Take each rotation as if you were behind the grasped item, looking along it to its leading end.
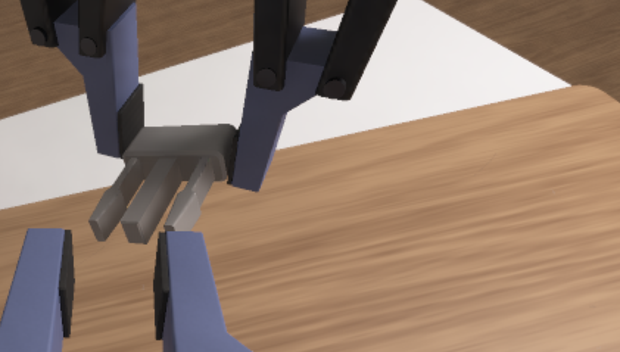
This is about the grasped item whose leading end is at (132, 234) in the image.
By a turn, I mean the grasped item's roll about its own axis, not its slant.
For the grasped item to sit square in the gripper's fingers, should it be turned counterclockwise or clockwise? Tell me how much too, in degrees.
Counterclockwise, 15.7°
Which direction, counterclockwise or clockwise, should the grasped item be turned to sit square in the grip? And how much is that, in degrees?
Counterclockwise, 15.7°
